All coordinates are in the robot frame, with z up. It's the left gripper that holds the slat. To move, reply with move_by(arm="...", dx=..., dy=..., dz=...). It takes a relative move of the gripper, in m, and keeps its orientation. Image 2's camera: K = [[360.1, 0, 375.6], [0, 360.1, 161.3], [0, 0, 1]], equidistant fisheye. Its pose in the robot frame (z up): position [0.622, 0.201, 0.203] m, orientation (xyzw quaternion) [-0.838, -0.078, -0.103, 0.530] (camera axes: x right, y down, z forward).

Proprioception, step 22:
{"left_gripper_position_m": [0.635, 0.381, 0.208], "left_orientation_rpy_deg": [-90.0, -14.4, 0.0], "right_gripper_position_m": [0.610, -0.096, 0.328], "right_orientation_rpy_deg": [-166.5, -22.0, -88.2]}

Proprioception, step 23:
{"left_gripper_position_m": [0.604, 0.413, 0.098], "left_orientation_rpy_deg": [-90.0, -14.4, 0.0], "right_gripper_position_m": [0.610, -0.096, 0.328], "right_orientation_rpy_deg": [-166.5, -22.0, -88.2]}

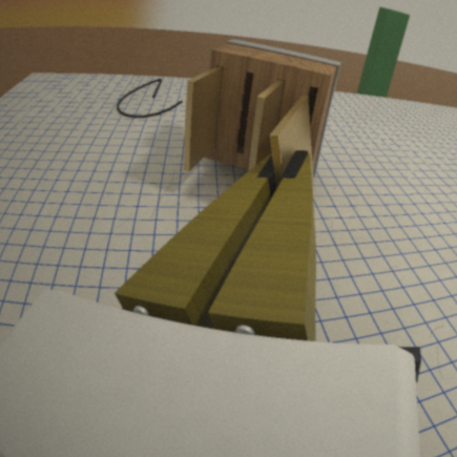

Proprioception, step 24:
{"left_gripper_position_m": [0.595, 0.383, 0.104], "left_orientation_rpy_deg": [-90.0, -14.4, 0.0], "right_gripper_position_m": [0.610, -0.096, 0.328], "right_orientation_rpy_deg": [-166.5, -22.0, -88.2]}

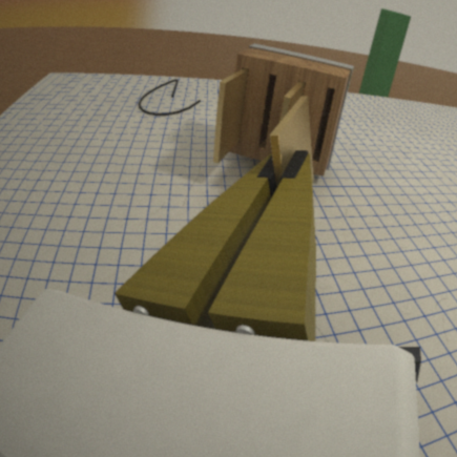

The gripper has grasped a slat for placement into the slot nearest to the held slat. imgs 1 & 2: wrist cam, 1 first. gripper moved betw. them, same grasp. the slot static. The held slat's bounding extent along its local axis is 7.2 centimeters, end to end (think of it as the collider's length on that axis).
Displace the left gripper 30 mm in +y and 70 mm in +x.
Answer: move_by(arm="left", dx=0.070, dy=0.030, dz=0.000)
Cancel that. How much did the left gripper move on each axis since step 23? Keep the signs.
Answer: [-0.009, -0.030, 0.006]
